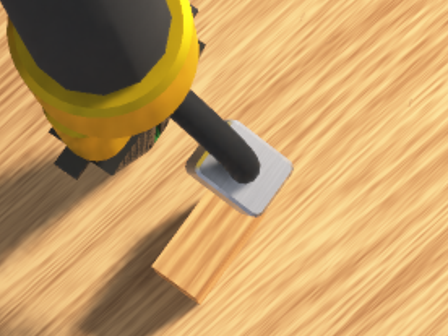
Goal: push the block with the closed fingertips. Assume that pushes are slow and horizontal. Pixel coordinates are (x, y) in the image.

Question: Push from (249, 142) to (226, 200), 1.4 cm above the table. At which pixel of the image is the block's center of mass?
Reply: (209, 240)

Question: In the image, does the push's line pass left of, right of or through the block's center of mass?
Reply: Through it

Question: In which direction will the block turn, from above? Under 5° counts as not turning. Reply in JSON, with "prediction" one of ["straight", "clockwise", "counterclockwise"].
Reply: {"prediction": "straight"}
